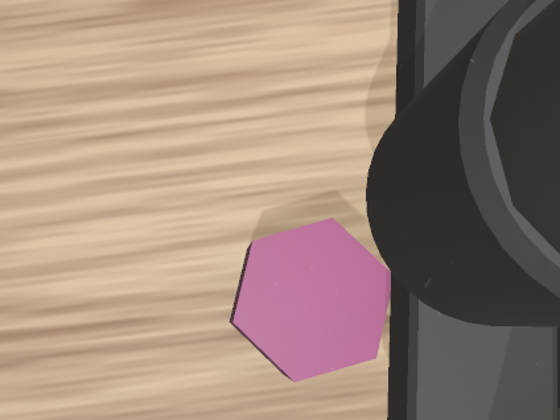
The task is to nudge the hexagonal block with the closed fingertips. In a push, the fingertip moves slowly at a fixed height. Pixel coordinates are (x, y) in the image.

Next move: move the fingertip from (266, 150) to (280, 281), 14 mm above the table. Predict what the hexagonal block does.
It slides, and turns counterclockwise by about 15° (seen from above).
